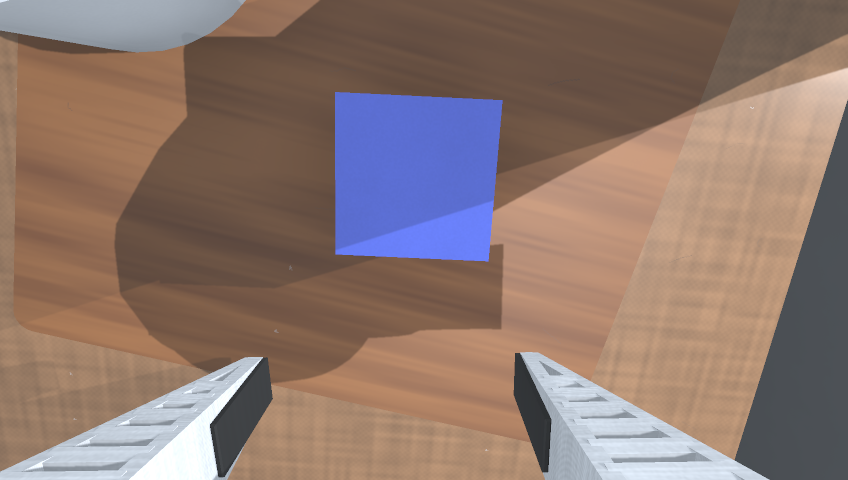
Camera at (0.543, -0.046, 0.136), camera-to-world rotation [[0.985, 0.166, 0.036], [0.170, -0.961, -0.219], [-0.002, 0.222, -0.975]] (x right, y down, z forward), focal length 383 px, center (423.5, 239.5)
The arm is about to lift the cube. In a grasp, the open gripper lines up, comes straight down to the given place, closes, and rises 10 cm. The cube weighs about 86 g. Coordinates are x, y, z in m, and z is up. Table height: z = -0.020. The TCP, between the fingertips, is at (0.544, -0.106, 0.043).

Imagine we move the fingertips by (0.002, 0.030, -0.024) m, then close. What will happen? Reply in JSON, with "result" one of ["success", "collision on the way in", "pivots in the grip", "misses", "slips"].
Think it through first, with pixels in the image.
Open fingertips: (314, 251) and (523, 247)
Their height above the table: 0.039 m
Way in: clear.
The fingers overlap it by 0.007 m from their tips.
Width at the pads: 0.045 m
Once gripped, the pads press on it head-on.
Weight: about 86 g
Center of mass: (416, 176), 0.021 m horizontally from the middle of where it's gripped
The pads can hold that.
Answer: {"result": "success"}

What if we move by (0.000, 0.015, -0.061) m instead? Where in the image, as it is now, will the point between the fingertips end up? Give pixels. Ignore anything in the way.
(409, 260)

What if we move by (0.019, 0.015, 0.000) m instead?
(470, 336)

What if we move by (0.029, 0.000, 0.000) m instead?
(495, 391)

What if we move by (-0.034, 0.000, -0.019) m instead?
(291, 324)

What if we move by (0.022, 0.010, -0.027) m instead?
(468, 315)
